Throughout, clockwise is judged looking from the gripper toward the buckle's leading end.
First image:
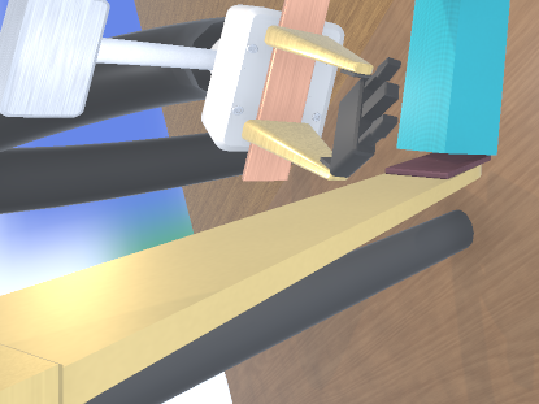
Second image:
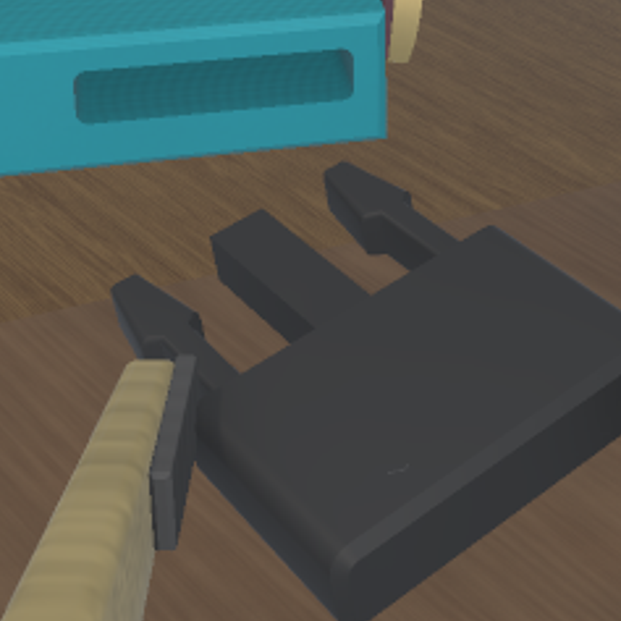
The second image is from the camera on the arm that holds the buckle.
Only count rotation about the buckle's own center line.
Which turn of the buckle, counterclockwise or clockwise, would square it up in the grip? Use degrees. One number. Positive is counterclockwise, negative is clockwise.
-8.5
